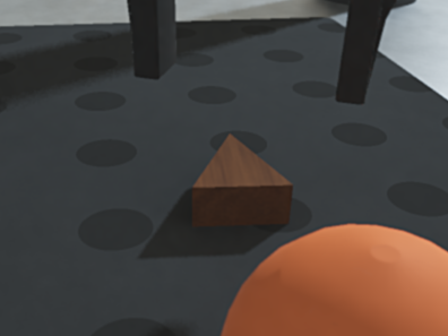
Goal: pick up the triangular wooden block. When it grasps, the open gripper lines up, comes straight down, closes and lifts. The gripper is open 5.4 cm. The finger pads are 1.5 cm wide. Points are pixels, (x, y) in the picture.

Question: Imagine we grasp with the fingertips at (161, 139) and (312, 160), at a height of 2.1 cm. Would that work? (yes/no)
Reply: no
